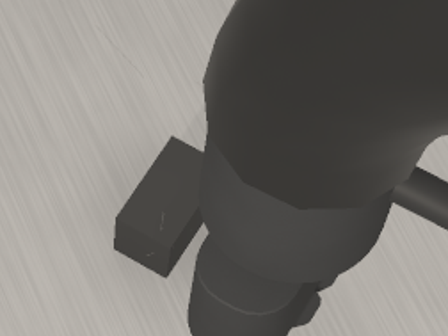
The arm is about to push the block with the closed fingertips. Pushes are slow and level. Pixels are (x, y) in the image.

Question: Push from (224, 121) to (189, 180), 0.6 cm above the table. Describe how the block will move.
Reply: It slides along with almost no turn.
